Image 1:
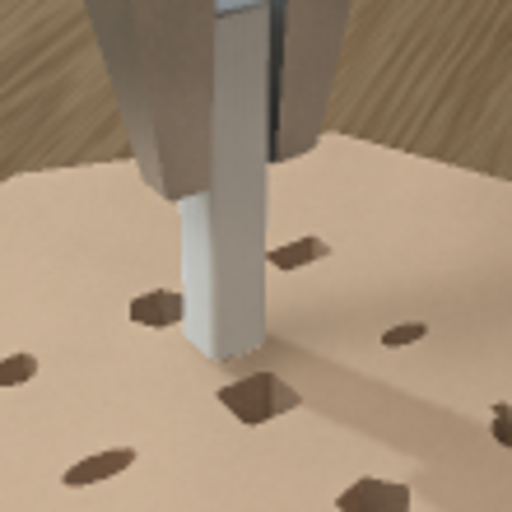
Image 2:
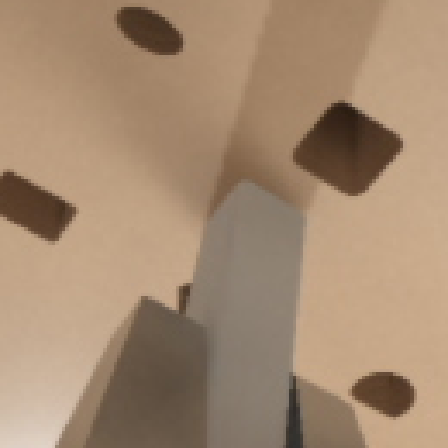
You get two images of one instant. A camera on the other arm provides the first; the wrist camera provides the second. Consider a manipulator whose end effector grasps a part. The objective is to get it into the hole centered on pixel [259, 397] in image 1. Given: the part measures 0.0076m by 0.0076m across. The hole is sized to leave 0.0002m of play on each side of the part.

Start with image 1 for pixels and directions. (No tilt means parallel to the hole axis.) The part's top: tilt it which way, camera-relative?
Toward the camera.
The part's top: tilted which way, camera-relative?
Away from the camera.
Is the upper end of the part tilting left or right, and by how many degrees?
Right, 2 degrees
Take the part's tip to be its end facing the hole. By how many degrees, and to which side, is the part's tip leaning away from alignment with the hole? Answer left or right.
2 degrees, left
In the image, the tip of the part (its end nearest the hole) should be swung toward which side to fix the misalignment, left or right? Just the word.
right
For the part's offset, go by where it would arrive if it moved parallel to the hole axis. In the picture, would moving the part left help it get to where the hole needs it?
No
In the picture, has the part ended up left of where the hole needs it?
Yes
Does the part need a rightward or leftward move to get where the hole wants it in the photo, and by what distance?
Rightward, 3.7 mm
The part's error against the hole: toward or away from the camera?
Away
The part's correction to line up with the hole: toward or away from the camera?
Toward
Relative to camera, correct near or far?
Near
